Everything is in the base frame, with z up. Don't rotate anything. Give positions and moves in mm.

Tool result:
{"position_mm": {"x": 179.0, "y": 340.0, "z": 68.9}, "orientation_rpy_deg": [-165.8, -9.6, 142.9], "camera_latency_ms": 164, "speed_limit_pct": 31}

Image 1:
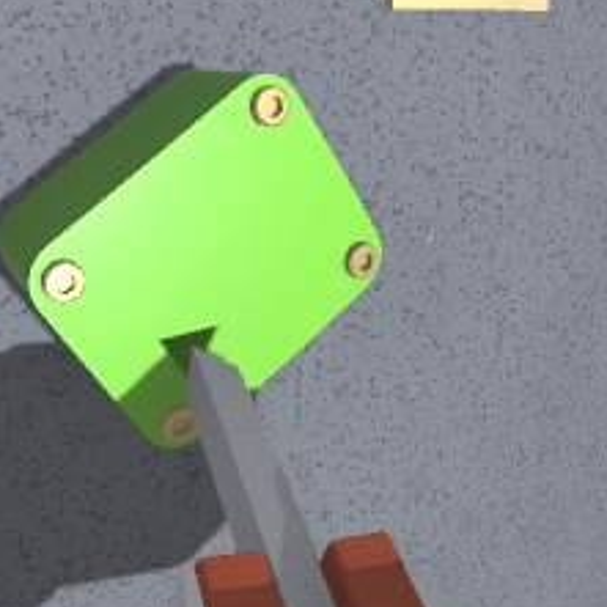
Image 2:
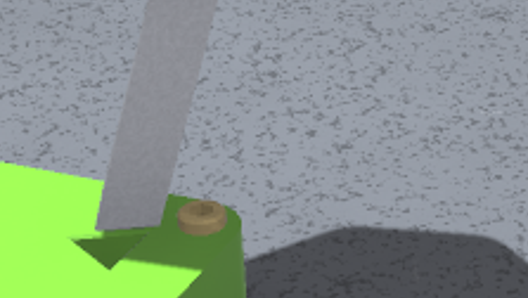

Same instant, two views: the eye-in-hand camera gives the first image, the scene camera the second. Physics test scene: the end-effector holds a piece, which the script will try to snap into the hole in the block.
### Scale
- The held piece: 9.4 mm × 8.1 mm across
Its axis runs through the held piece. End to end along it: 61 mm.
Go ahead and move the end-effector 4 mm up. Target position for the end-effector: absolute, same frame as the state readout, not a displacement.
{"x": 179.0, "y": 340.0, "z": 72.9}
